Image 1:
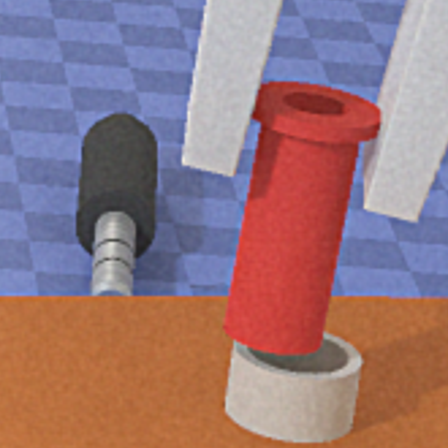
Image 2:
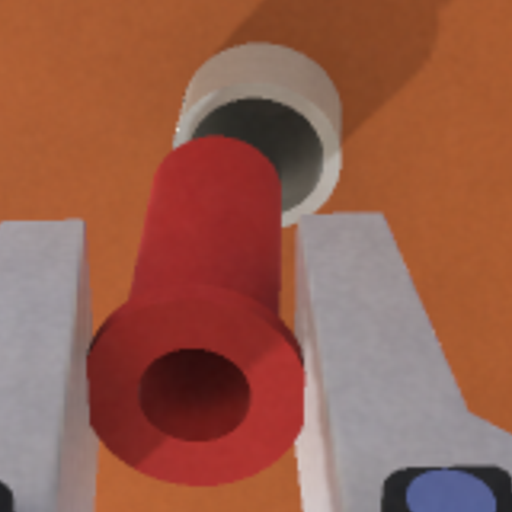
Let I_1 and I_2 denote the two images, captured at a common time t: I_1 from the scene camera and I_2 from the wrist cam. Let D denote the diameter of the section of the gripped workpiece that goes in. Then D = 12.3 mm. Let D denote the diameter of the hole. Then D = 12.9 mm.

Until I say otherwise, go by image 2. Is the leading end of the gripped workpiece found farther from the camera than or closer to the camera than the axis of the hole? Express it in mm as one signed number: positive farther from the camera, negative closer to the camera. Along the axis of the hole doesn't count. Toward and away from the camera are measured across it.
2.9
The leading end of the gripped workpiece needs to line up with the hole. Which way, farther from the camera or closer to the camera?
Closer
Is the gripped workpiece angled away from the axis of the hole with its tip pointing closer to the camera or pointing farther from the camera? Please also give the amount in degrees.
3° farther
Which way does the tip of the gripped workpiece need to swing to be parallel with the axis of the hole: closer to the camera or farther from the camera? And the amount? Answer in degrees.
3° closer
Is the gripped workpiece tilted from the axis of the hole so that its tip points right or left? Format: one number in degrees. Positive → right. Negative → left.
-2
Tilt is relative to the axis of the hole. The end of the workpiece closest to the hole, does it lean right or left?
It leans left.
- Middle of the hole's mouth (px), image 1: (297, 351)
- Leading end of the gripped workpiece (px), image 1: (272, 335)
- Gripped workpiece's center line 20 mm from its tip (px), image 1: (300, 186)
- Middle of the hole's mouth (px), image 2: (256, 158)
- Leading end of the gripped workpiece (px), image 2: (216, 195)
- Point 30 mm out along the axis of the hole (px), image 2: (230, 354)
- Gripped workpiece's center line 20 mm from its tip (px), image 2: (203, 313)
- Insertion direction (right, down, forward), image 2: [0.11, -0.45, 0.89]
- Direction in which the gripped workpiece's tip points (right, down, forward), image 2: [0.07, -0.41, 0.91]
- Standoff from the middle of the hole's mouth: 2.9 mm
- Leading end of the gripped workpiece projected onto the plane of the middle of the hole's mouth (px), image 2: (219, 179)
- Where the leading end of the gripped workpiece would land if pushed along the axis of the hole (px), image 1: (269, 355)
